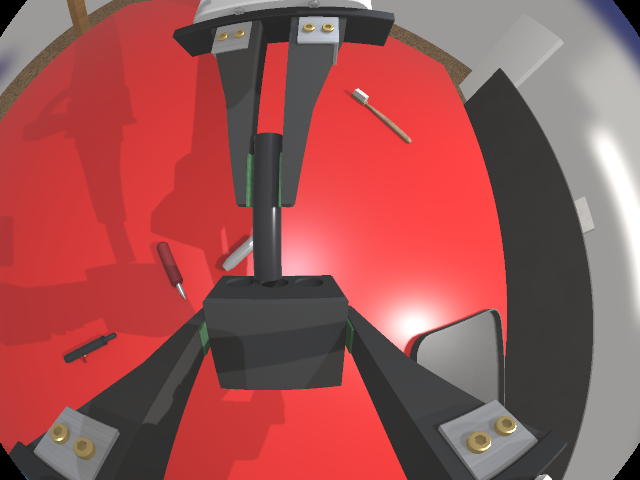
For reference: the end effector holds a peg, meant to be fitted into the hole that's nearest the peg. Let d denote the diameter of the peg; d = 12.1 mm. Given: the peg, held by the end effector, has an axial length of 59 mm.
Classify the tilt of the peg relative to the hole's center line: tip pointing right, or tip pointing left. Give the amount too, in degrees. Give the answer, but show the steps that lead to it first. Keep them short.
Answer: Tip at [267, 276]
50 mm back along its center line: [268, 157]
If it were straight, that would be at [268, 157]
The difference has a component of 0.0 px right
At about 2.43 px/mm, that's 0.0 / 2.43 = 0.0 mm
Its tail end leans asin(0.0 / 50) = 0° that way
Answer: 0 deg
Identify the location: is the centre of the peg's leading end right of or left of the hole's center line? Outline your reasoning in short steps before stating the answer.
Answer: Tip at [267, 276], hole at [274, 282]
Gap along the axis ≈ 2.5 mm
Pushed straight in, it lands at [268, 282]
Its miss has a component of 6.1 px left
Scale that way ≈ 2.3 px/mm
Offset = 6.1 / 2.3 = 2.7 mm
Answer: left
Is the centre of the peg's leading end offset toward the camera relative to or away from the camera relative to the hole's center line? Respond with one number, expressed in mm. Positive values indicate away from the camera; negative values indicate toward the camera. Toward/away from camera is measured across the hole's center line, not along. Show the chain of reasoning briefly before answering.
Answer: Tip at [267, 276], hole at [274, 282]
Gap along the axis ≈ 2.5 mm
Pushed straight in, it lands at [268, 282]
Its miss has a component of 0.6 px away from the camera
Scale that way ≈ 0.77 px/mm
Offset = 0.6 / 0.77 = 0.8 mm
Answer: 0.8
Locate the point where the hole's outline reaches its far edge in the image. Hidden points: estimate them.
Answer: [273, 278]
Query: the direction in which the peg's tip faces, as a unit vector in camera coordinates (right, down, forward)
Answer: [-0.02, 0.99, 0.16]
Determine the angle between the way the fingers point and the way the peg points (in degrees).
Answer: 0 deg
